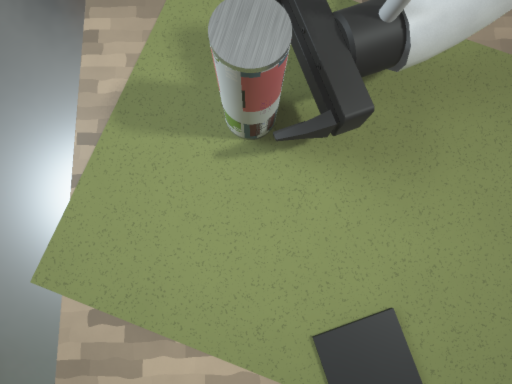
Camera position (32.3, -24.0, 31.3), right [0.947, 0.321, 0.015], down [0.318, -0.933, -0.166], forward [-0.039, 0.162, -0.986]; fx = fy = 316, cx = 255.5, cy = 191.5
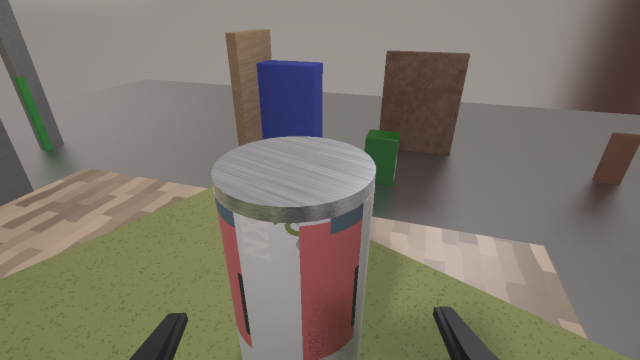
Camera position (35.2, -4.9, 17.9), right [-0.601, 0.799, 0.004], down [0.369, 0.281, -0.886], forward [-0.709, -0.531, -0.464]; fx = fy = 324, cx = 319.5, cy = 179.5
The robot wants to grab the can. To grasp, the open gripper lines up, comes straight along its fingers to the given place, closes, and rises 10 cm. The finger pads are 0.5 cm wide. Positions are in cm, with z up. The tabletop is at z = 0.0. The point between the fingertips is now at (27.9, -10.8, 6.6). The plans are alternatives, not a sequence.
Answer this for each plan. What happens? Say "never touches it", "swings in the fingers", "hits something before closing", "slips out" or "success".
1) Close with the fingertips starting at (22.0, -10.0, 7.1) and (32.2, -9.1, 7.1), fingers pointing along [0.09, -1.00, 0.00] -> slips out
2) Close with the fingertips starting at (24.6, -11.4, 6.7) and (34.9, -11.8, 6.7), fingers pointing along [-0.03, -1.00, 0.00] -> success
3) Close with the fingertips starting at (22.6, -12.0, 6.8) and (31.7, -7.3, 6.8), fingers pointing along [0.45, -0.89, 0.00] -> slips out
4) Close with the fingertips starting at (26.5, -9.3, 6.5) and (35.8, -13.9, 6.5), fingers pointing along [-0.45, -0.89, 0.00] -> hits something before closing
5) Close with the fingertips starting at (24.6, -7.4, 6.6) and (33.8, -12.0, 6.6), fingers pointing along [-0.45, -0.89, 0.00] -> slips out
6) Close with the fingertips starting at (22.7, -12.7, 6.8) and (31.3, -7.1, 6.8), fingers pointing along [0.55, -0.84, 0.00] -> slips out
